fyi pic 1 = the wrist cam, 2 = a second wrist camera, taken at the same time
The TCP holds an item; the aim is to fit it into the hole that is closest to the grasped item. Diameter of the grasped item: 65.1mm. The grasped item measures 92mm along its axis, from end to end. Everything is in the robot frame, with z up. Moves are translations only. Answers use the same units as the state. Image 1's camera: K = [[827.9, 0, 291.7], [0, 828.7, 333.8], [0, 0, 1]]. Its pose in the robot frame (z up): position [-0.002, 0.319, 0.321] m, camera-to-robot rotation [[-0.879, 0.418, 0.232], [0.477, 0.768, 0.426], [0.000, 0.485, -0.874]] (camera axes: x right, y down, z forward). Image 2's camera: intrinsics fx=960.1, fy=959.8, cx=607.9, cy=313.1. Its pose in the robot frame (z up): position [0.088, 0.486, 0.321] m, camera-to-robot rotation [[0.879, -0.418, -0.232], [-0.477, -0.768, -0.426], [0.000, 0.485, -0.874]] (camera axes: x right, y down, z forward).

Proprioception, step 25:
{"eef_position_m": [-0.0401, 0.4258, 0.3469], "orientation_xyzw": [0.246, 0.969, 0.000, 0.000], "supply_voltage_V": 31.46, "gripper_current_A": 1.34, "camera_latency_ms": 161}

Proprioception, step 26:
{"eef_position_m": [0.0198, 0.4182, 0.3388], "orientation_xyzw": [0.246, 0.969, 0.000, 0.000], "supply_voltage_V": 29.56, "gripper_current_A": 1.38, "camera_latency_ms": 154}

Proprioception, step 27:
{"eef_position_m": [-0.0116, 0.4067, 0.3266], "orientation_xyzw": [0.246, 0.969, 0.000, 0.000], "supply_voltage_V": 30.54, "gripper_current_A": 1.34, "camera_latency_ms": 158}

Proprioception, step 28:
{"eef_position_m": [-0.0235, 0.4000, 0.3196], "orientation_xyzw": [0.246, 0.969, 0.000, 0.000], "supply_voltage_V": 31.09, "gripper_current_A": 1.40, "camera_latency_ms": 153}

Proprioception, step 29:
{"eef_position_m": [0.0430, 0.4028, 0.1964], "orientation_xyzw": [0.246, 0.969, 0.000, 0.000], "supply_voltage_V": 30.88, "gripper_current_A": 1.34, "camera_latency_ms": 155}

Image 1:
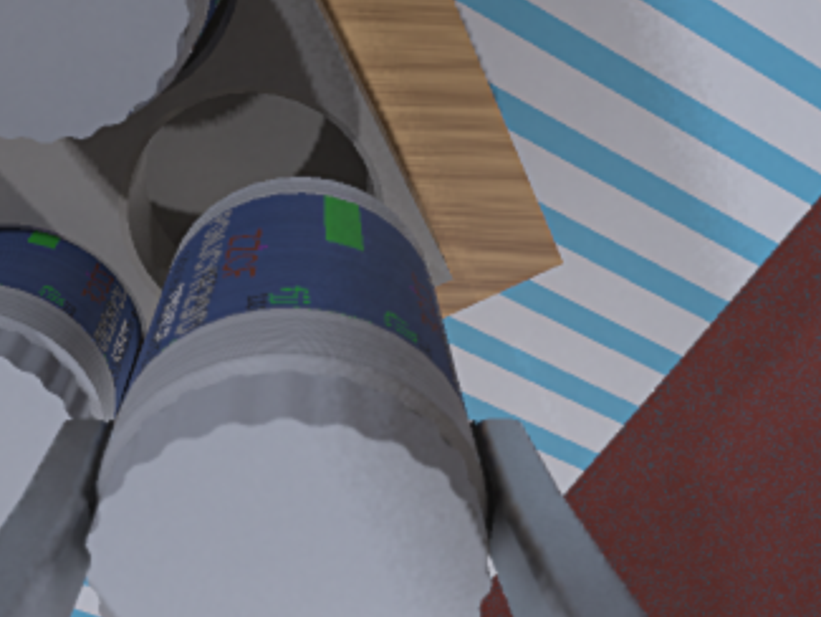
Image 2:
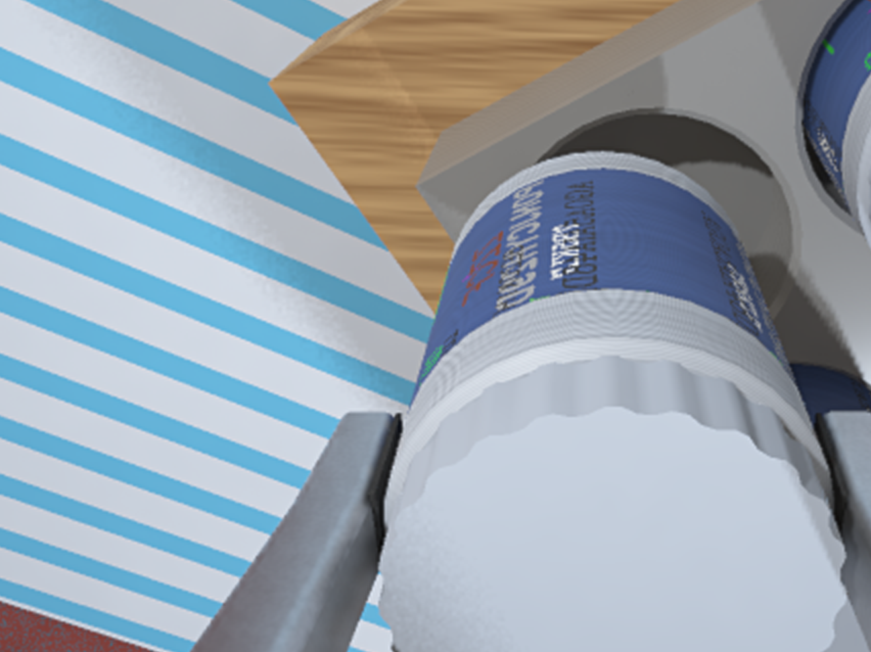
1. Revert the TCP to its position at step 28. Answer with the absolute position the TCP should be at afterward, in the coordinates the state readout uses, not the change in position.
[-0.0235, 0.4000, 0.3196]
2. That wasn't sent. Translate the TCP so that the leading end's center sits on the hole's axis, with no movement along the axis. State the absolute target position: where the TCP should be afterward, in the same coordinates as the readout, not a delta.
[0.0514, 0.3904, 0.1964]
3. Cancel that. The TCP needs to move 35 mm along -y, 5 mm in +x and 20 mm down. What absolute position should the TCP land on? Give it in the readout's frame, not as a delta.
[0.0480, 0.3678, 0.1764]
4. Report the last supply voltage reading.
30.88 V
